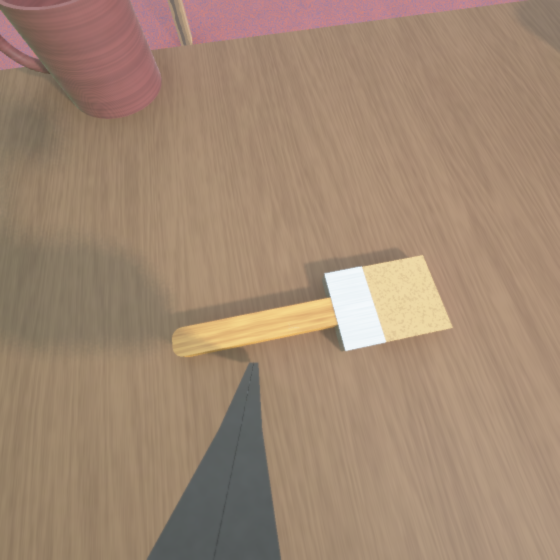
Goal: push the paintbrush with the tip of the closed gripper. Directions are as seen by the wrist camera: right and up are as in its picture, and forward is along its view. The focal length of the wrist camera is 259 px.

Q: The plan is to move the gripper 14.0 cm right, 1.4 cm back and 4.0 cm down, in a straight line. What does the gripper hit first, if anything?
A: Nothing
